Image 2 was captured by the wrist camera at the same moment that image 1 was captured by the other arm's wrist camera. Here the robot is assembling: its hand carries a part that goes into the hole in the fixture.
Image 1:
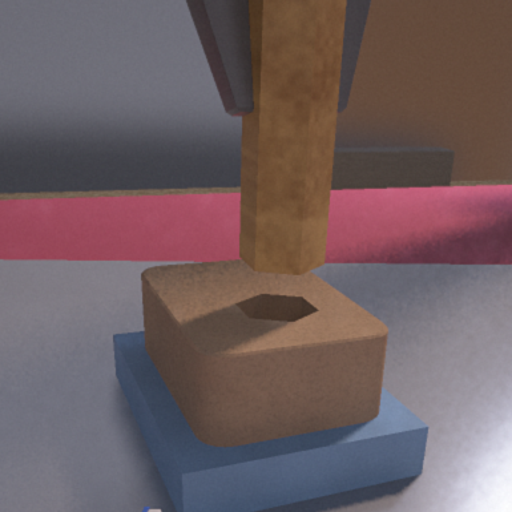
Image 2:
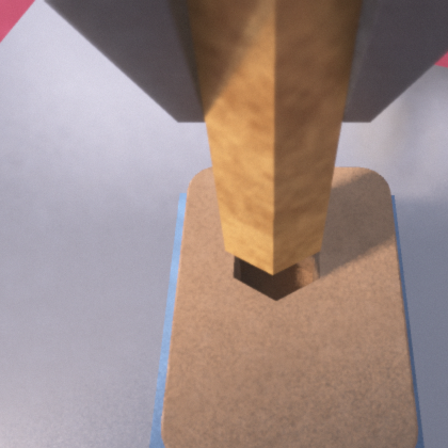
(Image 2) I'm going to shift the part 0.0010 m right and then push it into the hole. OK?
No. Swing the part's back end 3° toward the camera, pivoting on its tip. Then make that move, and push it straight in.
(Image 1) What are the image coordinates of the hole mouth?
x=277, y=307
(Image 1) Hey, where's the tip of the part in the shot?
x=281, y=260
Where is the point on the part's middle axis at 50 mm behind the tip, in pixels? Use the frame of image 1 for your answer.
x=290, y=91
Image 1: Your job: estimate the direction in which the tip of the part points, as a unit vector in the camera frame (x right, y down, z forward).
[-0.06, 0.87, 0.49]
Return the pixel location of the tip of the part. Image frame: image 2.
x=273, y=227
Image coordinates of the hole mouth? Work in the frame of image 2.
x=276, y=255
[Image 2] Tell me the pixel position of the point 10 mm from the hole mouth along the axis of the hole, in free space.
x=276, y=238
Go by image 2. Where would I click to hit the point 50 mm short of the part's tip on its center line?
x=273, y=67
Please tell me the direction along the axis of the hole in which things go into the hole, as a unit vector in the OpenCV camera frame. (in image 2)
[0.00, 0.46, 0.89]
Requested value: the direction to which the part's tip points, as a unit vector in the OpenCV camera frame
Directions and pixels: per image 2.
[-0.01, 0.51, 0.86]
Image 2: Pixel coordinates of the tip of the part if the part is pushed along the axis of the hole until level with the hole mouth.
x=273, y=255
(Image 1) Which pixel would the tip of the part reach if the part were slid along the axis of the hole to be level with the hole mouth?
x=280, y=306
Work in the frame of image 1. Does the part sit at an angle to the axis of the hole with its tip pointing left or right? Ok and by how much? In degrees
left, 1°
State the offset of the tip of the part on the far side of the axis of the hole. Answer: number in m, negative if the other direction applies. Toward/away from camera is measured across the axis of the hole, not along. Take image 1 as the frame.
0.0003
